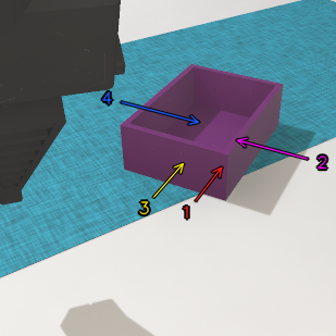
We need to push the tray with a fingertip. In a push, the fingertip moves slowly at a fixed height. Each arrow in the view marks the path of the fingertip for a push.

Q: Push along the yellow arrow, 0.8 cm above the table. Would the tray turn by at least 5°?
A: No.
